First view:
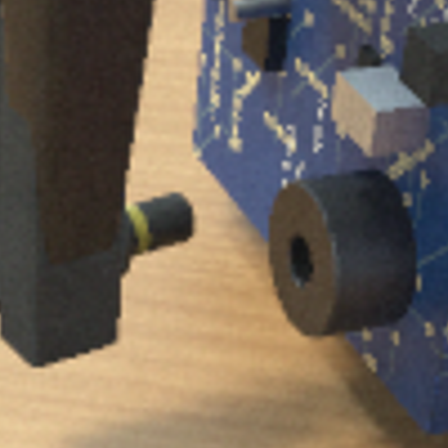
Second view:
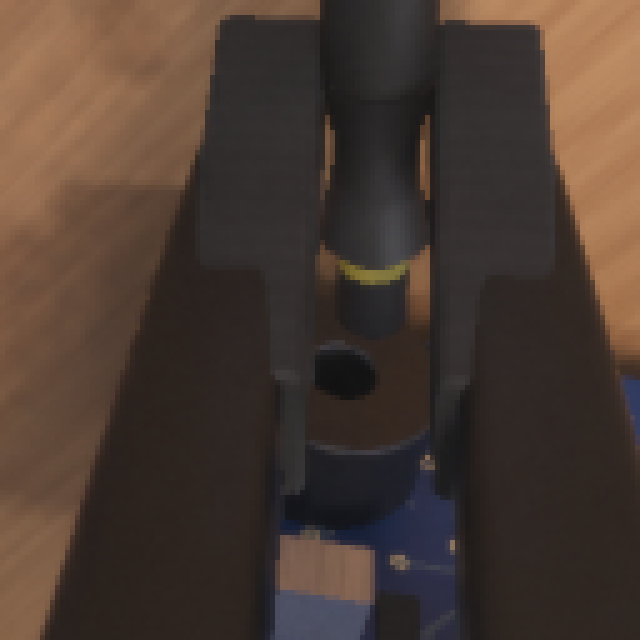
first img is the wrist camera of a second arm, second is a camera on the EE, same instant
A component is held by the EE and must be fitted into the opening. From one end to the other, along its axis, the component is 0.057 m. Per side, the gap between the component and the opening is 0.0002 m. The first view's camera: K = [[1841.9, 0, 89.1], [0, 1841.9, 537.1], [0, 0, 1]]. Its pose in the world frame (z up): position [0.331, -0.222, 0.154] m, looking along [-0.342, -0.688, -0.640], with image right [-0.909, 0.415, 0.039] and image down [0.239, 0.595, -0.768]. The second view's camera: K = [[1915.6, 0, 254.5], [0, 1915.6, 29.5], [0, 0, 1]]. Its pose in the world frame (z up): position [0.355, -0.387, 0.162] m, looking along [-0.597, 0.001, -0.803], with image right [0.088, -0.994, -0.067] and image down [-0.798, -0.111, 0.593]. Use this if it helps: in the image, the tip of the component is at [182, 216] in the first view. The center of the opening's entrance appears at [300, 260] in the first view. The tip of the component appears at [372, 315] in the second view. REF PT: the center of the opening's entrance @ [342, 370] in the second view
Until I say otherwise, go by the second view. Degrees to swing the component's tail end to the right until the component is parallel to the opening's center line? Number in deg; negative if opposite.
11
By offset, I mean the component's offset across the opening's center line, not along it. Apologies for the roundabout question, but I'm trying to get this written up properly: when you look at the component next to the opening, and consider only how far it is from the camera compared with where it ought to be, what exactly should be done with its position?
Move it farther from the camera
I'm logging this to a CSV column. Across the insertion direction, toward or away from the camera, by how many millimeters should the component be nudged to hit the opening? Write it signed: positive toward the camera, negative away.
-9.6
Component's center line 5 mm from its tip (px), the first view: [148, 226]
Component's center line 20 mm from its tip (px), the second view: [376, 143]
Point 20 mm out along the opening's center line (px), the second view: [384, 225]
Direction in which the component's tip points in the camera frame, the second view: [0.02, 0.81, 0.58]
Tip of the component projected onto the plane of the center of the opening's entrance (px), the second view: [334, 444]
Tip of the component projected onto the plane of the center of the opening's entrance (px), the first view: [310, 197]
